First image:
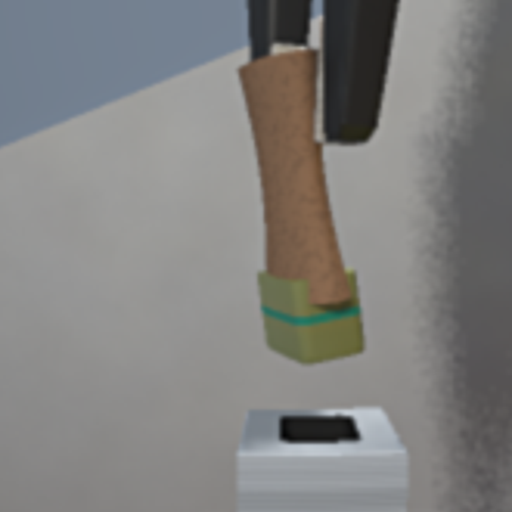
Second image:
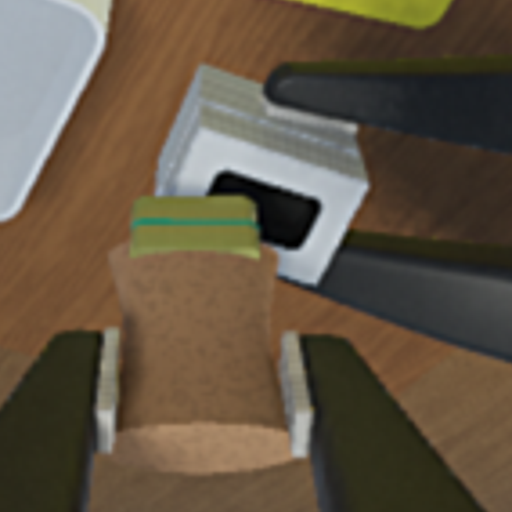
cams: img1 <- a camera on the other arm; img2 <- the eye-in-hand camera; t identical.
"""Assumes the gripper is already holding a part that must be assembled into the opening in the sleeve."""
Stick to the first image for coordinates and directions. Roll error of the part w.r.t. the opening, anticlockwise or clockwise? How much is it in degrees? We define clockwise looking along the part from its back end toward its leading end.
Anticlockwise, 20°
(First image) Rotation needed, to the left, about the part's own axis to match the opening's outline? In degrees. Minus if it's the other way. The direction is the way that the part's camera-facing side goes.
20
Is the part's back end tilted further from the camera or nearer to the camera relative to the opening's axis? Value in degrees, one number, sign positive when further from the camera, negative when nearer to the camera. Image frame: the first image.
-5
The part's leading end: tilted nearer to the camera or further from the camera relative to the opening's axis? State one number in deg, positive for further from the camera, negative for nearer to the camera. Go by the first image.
5
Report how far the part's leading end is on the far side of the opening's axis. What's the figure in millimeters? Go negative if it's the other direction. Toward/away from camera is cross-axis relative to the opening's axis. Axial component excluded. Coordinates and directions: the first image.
10
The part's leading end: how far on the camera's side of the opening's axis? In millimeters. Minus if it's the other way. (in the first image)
-10
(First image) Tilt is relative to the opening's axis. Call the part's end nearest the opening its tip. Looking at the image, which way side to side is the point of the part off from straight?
Right
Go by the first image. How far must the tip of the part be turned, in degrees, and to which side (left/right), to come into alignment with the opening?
7 degrees, left
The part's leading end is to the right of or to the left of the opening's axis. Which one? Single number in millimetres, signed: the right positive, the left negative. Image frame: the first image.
0
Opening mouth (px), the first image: (318, 428)
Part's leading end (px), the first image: (314, 350)
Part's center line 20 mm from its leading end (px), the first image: (295, 207)
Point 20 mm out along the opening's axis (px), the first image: (318, 273)
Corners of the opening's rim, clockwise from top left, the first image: (279, 415), (352, 414), (363, 442), (278, 443)
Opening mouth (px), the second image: (260, 211)
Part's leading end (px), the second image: (192, 220)
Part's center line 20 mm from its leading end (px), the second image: (196, 322)
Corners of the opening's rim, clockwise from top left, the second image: (218, 165), (327, 200), (300, 254), (192, 220)
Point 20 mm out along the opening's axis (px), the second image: (267, 287)
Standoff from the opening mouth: 9 mm
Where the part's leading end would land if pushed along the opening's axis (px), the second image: (193, 189)
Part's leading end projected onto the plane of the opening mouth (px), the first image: (314, 412)
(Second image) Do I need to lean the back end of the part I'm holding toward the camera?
Yes.
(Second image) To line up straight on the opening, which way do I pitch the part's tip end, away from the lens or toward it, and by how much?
Away from the lens, 9°
